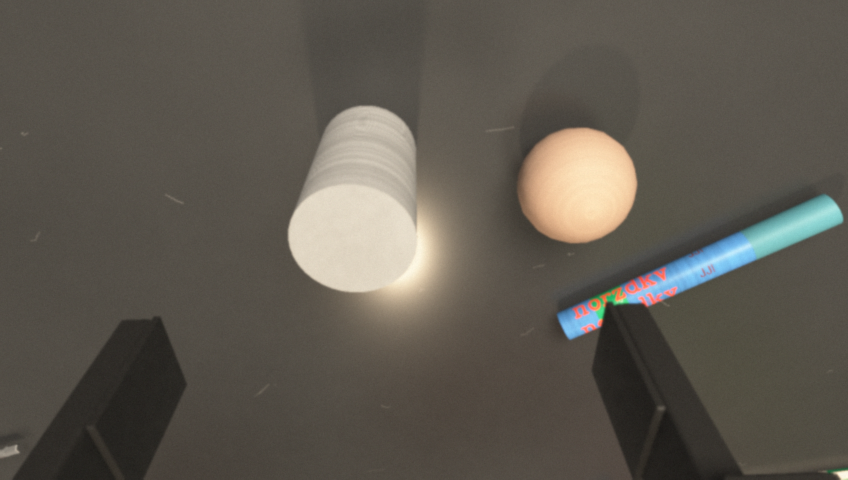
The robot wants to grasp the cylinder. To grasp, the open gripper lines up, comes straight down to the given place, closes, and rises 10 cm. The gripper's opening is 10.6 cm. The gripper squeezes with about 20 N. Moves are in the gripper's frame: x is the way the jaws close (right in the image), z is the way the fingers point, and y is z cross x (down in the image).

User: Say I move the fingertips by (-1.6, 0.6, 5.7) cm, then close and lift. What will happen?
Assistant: It's held firmly, and lifts cleanly.

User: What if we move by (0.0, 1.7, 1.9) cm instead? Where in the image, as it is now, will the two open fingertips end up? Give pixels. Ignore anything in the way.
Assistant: (216, 346) and (569, 334)

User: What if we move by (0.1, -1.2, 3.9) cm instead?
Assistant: (215, 228) and (566, 216)

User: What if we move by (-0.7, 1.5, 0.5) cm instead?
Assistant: (173, 380) and (560, 367)

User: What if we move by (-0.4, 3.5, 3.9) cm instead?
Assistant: (235, 344) and (538, 334)

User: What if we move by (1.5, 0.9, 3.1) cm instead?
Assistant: (270, 298) and (613, 287)

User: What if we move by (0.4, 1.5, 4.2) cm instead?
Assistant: (246, 292) and (565, 281)

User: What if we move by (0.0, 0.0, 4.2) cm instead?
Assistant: (224, 256) and (558, 245)

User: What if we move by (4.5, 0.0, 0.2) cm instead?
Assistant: (356, 338) and (772, 325)
